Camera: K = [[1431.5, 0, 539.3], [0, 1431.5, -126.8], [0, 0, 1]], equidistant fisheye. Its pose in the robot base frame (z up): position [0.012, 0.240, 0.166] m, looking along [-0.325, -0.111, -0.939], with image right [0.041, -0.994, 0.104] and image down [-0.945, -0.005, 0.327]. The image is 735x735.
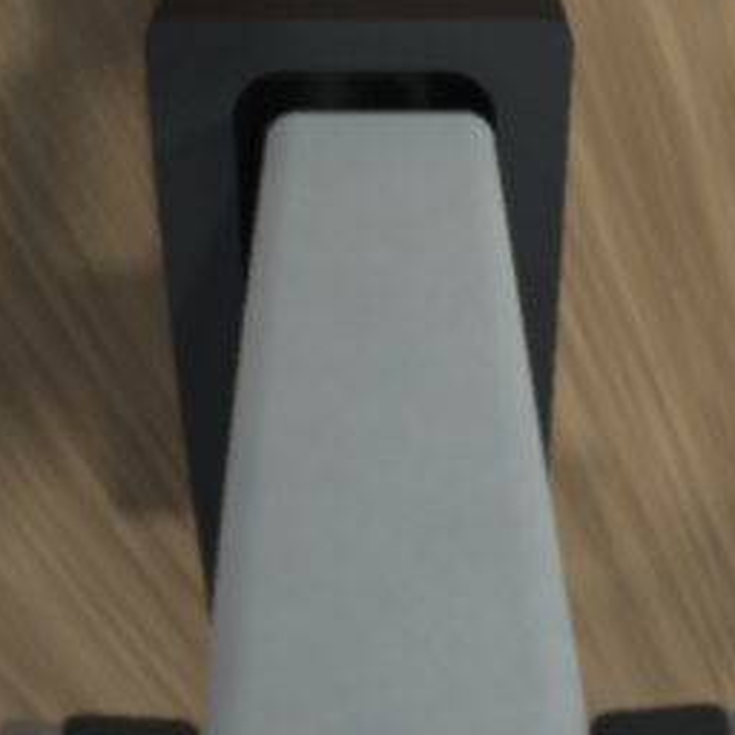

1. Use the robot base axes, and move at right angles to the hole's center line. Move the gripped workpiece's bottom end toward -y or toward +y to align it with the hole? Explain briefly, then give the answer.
Move to the right ≈ -1.6 mm, along [-0.01, -1.00, 0.00]
Move further from the camera ≈ -0.1 mm, along [-1.00, 0.01, 0.00]
y: -1.6 × -1.0 + -0.1 × 0.01 = 1.6 mm
Answer: +y
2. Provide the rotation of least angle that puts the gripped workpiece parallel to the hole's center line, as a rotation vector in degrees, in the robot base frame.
[0, 0, 0]
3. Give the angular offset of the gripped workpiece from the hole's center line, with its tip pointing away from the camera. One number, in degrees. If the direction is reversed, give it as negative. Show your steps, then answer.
Tip at x=381, y=247
50 mm back along its center line: x=390, y=625
If it were straight, that would be at x=390, y=625
The difference has a component of 0.1 px further from the camera
At about 8.72 px/mm, that's 0.1 / 8.72 = 0.0 mm
Its tail end leans asin(0.0 / 50) = 0° that way
Answer: 0
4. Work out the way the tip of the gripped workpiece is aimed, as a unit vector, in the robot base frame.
[0.00, 0.00, -1.00]
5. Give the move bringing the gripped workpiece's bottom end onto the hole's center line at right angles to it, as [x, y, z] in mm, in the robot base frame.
[0.1, 1.6, 0.0]
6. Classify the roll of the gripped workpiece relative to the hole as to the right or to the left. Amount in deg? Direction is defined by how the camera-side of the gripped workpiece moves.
0°
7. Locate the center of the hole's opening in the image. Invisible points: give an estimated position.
x=365, y=222
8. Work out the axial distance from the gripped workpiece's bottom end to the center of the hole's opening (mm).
4.5 mm
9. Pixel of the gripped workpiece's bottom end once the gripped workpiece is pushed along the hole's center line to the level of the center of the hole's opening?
x=381, y=223
